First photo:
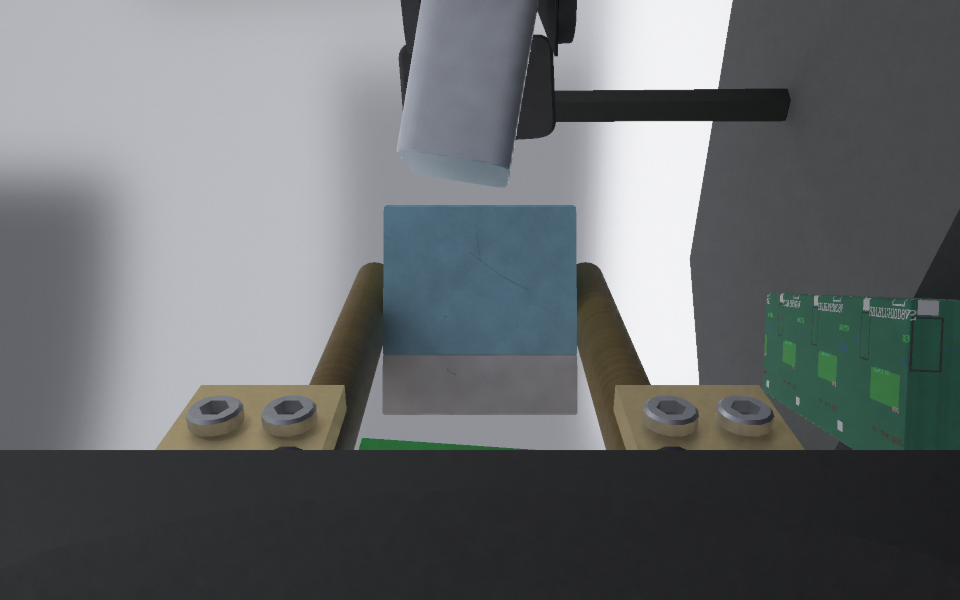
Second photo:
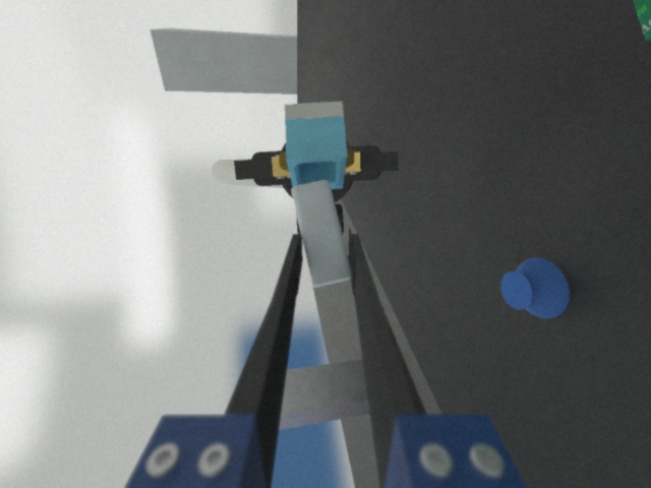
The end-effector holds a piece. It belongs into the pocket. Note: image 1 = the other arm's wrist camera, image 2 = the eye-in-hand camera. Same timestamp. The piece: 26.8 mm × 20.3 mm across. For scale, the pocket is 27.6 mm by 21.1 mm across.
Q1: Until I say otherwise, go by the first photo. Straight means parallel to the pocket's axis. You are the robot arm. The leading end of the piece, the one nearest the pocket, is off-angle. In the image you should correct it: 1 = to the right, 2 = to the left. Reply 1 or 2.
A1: 1
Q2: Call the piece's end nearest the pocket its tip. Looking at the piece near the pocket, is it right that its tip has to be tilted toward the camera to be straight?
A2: Yes
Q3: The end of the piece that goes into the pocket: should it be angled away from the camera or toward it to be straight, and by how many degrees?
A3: Toward the camera, 4°
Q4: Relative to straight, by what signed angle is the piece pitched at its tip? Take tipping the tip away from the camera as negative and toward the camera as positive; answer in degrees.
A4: -4°
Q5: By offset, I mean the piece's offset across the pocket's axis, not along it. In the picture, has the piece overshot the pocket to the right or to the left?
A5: It has overshot to the left.
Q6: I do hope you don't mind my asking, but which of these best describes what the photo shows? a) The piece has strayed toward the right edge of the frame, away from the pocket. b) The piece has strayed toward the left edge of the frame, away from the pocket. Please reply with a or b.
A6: b
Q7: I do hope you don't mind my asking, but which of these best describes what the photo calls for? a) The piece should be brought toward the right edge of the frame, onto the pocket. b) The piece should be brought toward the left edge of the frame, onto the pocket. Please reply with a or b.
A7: a
